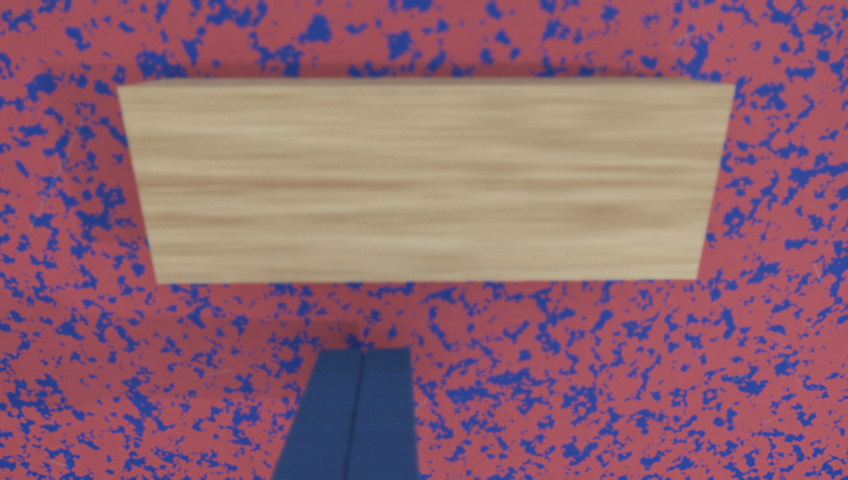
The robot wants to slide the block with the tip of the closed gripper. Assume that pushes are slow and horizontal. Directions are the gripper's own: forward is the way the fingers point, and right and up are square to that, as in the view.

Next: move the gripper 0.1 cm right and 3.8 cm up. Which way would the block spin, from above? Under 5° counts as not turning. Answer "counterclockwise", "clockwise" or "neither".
clockwise

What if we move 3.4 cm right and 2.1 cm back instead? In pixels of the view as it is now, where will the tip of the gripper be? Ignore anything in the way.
(584, 472)
